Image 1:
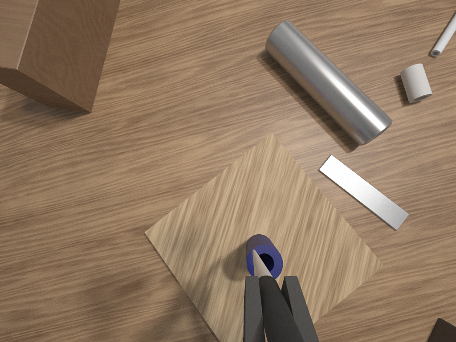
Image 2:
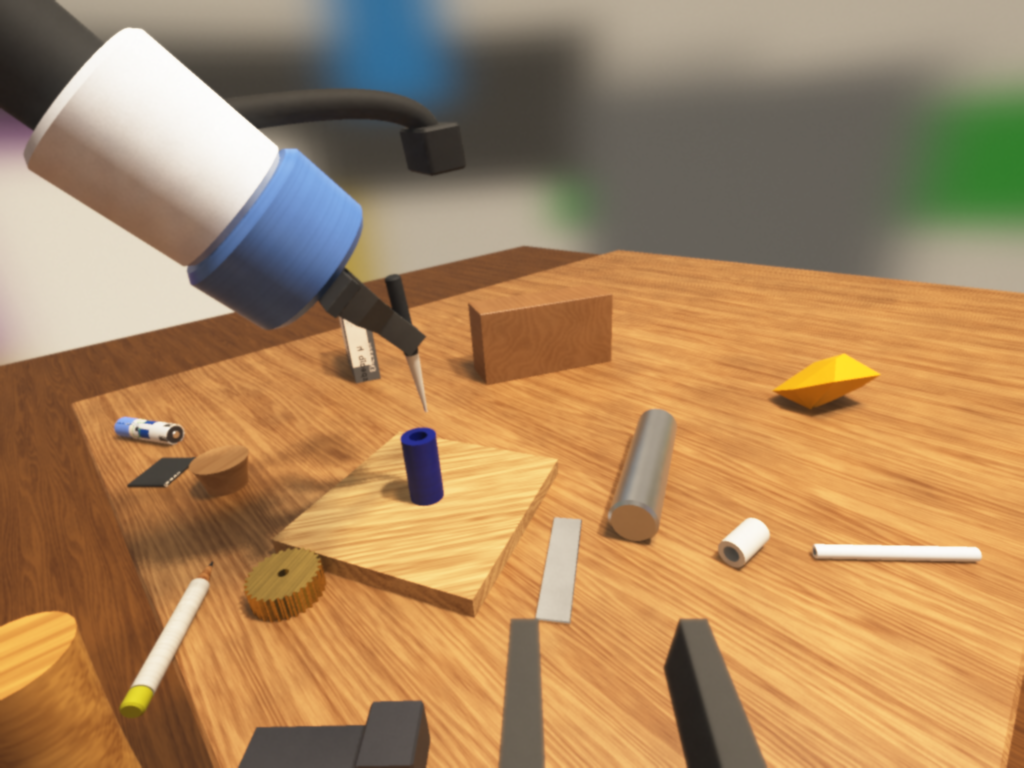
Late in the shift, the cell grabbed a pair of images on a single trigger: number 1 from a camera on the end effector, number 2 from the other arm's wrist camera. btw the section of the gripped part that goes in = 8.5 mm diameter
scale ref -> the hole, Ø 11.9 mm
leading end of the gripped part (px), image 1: (253, 251)
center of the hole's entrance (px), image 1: (264, 263)
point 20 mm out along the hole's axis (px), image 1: (268, 272)
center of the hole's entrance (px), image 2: (418, 436)
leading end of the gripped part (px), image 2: (426, 411)
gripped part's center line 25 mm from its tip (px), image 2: (417, 379)
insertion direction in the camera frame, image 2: [0.06, 0.91, 0.41]
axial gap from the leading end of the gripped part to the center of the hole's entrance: 11.8 mm
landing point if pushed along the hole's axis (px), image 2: (428, 427)
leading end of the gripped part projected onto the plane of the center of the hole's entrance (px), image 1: (253, 247)

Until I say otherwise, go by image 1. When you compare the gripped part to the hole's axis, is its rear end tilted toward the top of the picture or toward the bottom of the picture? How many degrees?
6.2 degrees down

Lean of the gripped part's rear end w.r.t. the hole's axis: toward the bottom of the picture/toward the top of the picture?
down

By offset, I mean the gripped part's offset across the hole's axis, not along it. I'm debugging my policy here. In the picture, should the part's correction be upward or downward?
Downward

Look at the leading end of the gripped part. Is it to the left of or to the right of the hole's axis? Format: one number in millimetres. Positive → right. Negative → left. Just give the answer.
-7.1

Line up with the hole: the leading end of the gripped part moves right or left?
right
